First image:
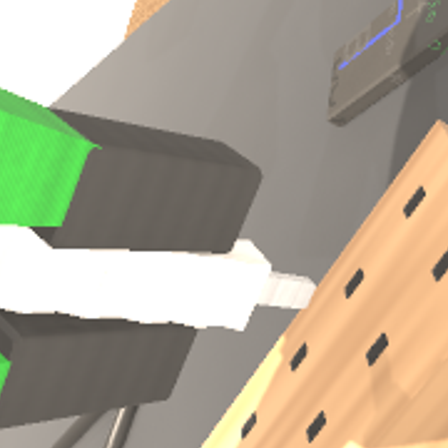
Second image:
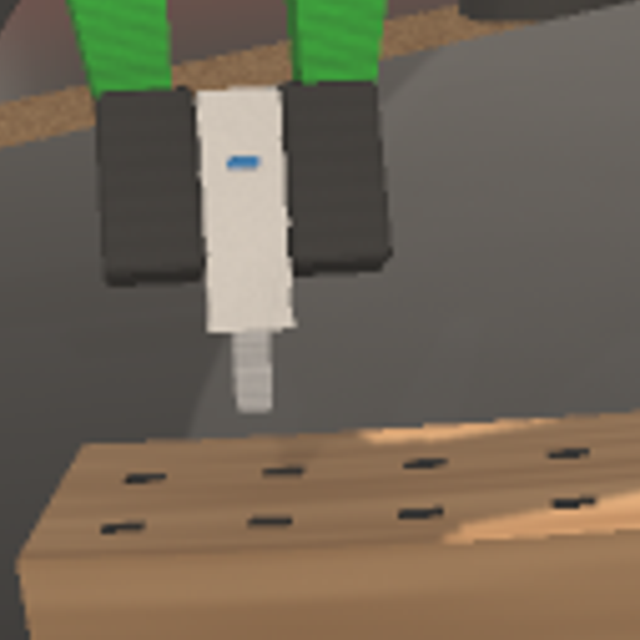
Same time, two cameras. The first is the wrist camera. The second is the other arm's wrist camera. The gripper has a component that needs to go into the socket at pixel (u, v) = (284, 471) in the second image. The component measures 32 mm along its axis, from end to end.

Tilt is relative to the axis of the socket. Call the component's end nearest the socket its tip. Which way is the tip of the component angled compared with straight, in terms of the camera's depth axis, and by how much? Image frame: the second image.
Toward the camera, 11°
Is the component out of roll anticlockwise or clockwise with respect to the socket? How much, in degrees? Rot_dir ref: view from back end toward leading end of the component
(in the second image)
Unclear from this view: probably between 3° anticlockwise and 33° anticlockwise. I'd look again from closer, or from another side.
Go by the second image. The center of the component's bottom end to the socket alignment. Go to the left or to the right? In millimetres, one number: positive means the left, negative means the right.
-2.2
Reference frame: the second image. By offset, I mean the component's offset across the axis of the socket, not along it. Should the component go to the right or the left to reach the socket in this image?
The right
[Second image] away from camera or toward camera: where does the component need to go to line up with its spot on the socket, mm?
away from camera, 5.2 mm
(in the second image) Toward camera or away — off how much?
5.2 mm toward the camera.
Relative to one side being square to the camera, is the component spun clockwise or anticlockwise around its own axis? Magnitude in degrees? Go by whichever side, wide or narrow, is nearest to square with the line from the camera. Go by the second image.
Can't tell exactly from this view: somewhere between 12° clockwise and 53° anticlockwise. A closer look or another angle would help.
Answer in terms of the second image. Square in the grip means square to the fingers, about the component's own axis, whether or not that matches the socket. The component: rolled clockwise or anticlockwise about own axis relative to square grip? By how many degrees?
Can't tell exactly from this view: somewhere between 8° clockwise and 23° anticlockwise. A closer look or another angle would help.
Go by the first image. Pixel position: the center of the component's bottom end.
(309, 293)
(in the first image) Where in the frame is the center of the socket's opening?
(376, 349)
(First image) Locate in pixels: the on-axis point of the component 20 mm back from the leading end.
(140, 271)
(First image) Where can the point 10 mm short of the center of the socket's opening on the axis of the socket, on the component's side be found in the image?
(305, 331)
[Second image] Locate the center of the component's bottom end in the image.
(255, 409)
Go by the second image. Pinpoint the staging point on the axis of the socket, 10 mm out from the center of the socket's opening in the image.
(274, 383)
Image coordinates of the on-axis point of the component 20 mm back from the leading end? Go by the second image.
(243, 212)
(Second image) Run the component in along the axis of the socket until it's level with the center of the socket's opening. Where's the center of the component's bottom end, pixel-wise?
(264, 492)
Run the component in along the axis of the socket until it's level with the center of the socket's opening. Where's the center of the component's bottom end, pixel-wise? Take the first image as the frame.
(372, 312)
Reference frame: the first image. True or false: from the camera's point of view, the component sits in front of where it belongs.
False
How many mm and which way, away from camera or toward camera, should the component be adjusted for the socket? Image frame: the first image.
3.6 mm toward the camera.
